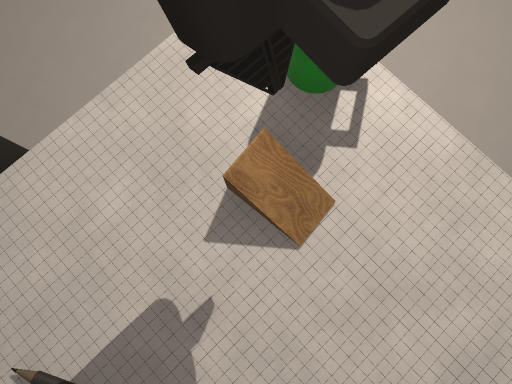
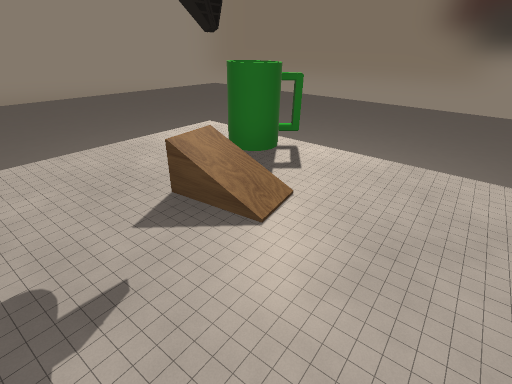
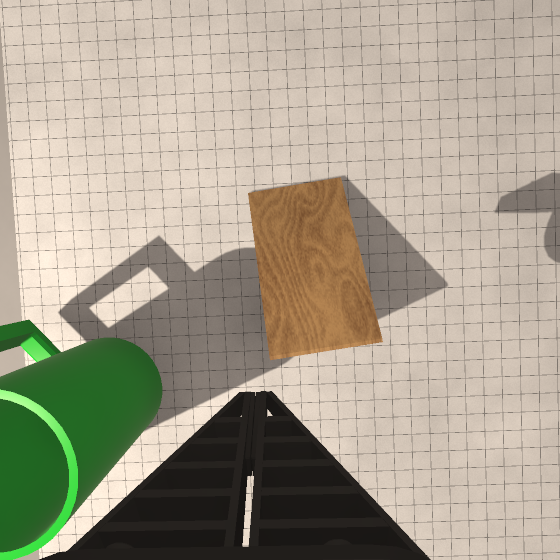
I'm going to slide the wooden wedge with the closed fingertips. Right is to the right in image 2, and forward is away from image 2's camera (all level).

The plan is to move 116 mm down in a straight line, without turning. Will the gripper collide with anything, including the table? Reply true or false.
true
